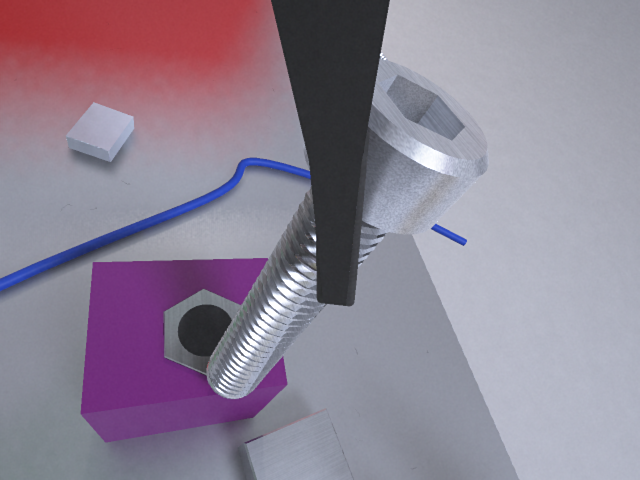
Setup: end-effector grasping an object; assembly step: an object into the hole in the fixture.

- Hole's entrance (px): [206, 329]
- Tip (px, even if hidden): [232, 372]
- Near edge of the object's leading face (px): [225, 396]
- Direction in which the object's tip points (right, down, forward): [-0.42, 0.61, 0.67]
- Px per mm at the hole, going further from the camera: 2.5
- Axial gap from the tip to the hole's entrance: 4 mm
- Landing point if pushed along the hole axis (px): [231, 375]
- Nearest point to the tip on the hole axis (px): [207, 326]
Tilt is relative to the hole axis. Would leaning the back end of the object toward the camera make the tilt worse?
No
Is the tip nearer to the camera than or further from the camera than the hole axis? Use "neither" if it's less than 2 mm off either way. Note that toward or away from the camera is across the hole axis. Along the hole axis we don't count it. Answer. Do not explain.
Nearer
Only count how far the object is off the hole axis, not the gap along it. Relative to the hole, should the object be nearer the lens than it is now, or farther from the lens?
Farther
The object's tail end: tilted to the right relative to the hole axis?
Yes
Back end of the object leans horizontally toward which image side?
Right
